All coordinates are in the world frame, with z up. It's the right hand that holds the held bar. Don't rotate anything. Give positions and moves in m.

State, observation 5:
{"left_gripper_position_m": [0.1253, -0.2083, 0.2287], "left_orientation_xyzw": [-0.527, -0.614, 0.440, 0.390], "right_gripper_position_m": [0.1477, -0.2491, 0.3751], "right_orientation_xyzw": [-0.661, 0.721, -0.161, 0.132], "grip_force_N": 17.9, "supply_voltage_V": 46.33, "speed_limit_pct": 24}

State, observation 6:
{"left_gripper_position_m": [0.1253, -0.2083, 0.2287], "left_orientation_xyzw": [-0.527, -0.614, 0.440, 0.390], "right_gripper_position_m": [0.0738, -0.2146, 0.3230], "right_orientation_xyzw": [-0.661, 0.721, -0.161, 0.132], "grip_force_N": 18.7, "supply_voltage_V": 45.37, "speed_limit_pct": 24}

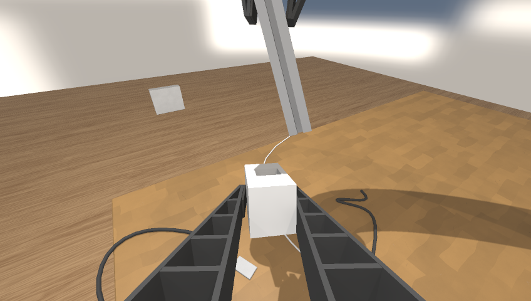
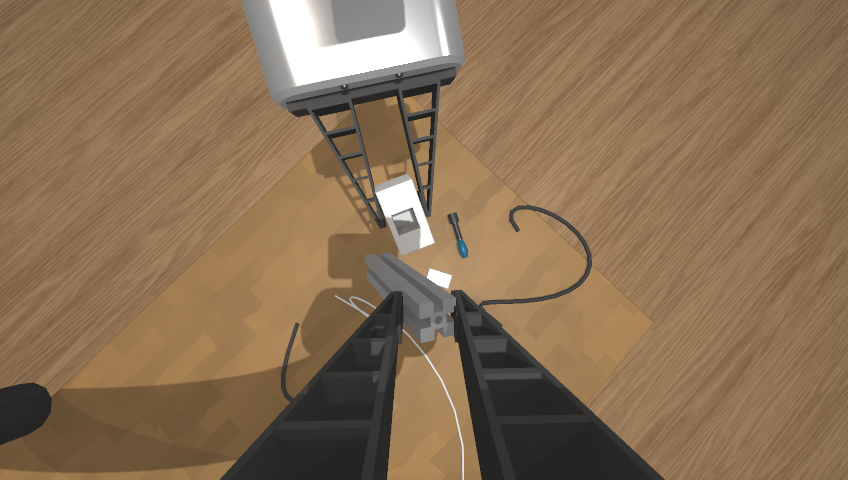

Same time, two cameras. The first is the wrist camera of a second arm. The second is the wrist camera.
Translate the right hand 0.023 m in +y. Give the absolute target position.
[0.0738, -0.1916, 0.3230]
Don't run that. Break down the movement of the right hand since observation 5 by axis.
[-0.0739, 0.0345, -0.0521]
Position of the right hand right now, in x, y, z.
[0.0738, -0.2146, 0.3230]
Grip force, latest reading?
18.7 N
